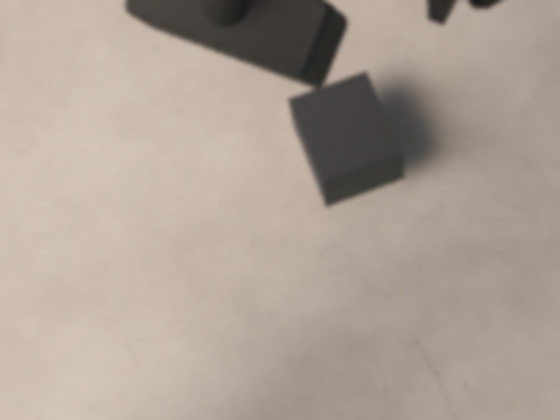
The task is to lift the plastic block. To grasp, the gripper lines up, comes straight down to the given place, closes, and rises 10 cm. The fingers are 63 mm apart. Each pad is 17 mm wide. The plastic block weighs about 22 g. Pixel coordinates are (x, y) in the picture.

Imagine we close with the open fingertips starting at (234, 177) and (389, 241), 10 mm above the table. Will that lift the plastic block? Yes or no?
No
